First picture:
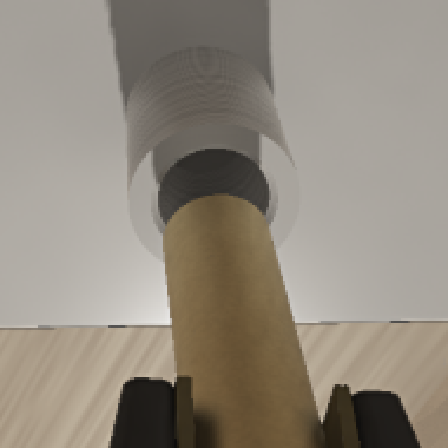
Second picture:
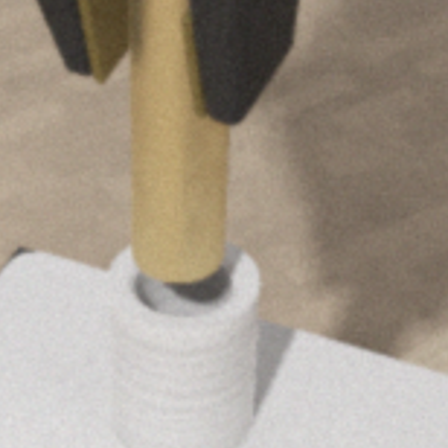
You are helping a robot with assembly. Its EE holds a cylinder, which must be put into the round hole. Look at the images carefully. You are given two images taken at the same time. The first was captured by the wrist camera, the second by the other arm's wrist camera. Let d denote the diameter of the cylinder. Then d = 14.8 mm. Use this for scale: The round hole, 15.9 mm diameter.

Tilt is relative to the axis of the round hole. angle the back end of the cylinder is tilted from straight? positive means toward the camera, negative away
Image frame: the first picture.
-2°
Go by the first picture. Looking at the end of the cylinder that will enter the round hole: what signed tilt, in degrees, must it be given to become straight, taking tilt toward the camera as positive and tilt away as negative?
-2°
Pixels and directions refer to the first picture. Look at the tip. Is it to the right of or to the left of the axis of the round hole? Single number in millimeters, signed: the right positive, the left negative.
-0.5
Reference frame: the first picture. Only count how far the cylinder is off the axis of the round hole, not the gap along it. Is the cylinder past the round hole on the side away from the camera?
Yes
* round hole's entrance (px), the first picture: (214, 202)
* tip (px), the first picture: (216, 241)
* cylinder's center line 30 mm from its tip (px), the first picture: (242, 380)
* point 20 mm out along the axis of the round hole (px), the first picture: (226, 276)
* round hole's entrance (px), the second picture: (183, 280)
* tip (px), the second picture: (177, 250)
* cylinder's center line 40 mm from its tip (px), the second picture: (181, 38)
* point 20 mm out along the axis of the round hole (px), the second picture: (185, 179)
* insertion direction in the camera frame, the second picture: [0.01, 0.67, 0.74]
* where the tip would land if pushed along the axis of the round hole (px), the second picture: (177, 287)
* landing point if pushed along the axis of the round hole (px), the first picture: (212, 215)
